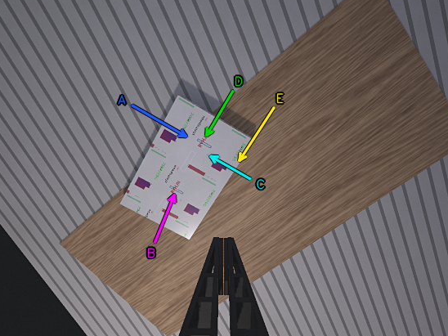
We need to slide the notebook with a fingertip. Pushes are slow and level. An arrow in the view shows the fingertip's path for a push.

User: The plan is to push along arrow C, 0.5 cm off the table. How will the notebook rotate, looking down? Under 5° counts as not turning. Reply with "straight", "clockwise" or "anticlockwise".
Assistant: anticlockwise
